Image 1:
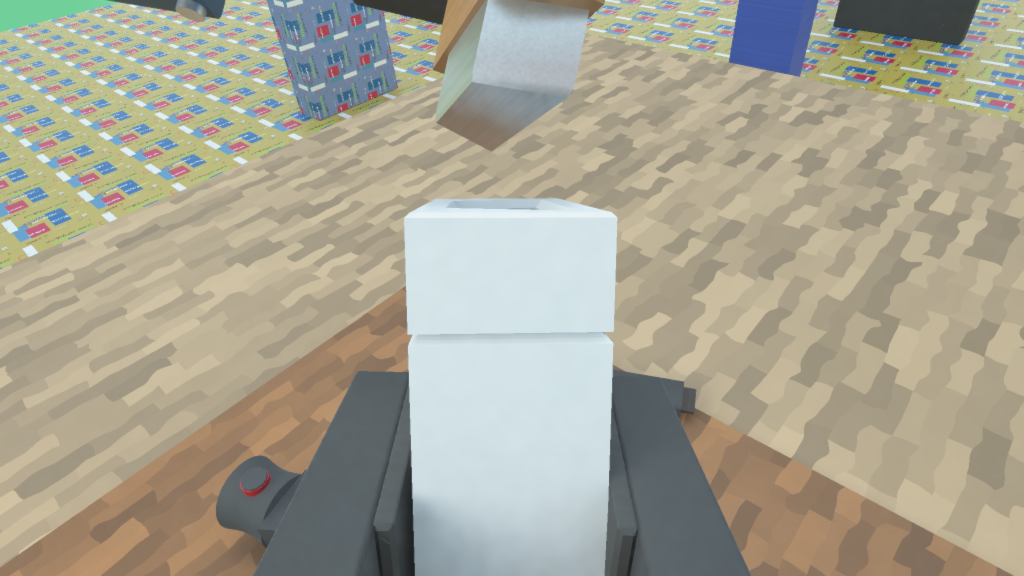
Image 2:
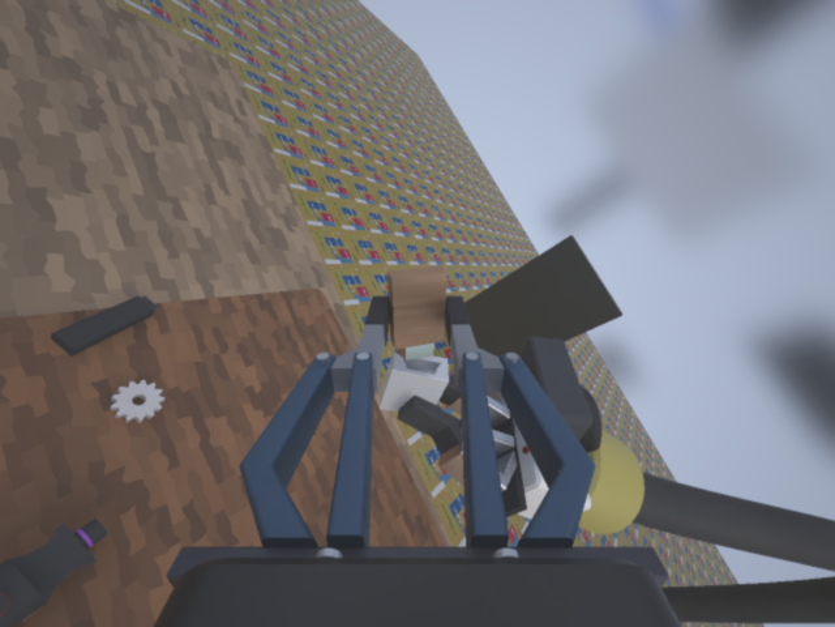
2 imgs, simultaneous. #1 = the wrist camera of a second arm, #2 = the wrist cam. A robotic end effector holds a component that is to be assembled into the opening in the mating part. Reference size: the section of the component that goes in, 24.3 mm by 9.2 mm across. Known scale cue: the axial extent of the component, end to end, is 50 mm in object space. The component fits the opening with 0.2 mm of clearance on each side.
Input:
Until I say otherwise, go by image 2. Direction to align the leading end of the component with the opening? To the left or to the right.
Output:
Right
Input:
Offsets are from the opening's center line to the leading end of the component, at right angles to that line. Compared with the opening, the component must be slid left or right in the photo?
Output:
Right
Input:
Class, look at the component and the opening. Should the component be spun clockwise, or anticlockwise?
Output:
clockwise
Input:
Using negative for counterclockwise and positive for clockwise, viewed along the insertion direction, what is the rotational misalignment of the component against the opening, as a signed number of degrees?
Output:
-16°
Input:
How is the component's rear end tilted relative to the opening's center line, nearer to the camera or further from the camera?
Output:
Further
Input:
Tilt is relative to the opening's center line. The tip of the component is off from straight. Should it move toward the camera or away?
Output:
away
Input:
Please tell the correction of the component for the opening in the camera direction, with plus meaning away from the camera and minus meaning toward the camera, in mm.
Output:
+3 mm
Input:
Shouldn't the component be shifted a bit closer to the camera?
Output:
No
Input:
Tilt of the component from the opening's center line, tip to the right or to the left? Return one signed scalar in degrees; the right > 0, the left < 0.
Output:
18
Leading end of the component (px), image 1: [488, 117]
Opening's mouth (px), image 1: [502, 203]
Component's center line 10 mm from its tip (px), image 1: [506, 34]
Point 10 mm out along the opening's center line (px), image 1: [502, 107]
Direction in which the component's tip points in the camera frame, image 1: [-0.20, 0.98, -0.09]
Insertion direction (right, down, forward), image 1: [0.00, 0.98, 0.18]
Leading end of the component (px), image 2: [417, 353]
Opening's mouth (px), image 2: [421, 364]
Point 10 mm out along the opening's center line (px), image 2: [425, 353]
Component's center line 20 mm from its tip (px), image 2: [417, 323]
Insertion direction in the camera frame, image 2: [-0.26, 0.73, 0.64]
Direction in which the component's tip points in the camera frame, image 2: [0.00, 0.88, 0.48]
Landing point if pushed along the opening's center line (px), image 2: [413, 364]
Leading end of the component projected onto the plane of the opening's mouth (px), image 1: [489, 202]
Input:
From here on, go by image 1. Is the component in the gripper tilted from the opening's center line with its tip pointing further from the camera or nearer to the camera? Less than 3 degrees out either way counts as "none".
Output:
Nearer
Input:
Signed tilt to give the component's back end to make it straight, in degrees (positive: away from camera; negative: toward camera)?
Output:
-15°
